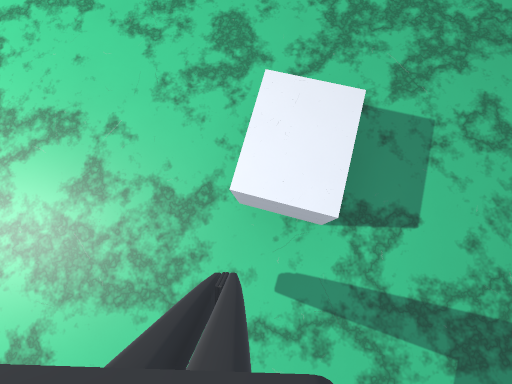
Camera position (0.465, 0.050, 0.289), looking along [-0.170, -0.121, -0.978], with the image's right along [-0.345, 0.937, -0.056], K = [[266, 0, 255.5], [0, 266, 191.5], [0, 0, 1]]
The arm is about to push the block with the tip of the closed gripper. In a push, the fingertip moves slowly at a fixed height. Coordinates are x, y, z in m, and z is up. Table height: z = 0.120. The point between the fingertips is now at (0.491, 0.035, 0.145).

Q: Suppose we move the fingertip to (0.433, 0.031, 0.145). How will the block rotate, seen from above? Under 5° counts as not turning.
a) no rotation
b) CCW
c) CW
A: c

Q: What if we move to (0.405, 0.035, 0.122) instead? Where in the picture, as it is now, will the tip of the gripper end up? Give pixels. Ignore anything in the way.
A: (279, 149)
